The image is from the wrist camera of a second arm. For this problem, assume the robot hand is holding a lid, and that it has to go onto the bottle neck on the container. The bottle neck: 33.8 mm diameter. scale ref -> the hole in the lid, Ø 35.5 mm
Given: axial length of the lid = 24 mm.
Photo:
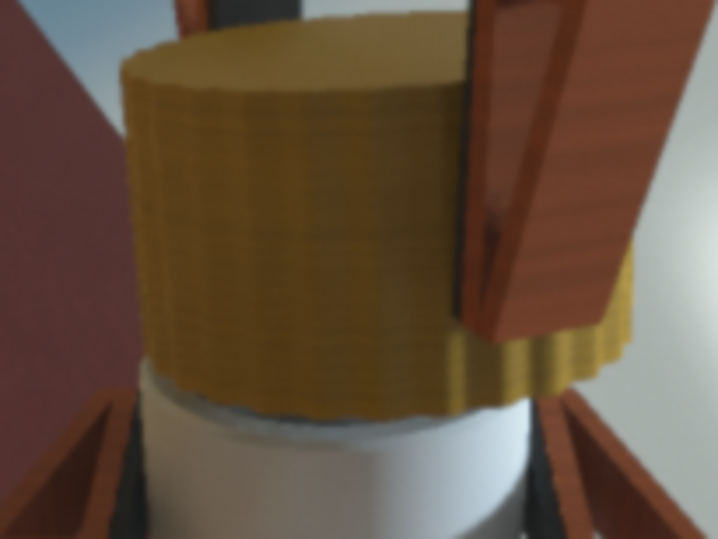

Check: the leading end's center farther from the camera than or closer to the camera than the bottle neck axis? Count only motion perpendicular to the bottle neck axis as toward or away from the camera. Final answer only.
Closer

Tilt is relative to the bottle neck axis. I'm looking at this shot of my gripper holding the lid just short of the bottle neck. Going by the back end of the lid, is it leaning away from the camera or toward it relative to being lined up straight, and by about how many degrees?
Away from the camera, 4°

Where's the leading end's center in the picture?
(382, 330)

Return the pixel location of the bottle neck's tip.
(332, 355)

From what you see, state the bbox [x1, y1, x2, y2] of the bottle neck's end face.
[147, 287, 522, 439]

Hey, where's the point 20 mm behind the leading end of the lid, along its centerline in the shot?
(374, 94)

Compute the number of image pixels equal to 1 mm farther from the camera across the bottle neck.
4.7

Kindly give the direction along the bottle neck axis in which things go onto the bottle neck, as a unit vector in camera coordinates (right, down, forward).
[0.04, 0.92, 0.40]

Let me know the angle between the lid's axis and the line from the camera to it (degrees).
71 degrees

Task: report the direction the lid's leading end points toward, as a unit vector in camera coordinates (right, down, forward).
[0.08, 0.94, 0.33]

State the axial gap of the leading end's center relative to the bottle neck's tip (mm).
3 mm

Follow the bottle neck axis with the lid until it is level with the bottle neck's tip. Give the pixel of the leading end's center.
(382, 367)
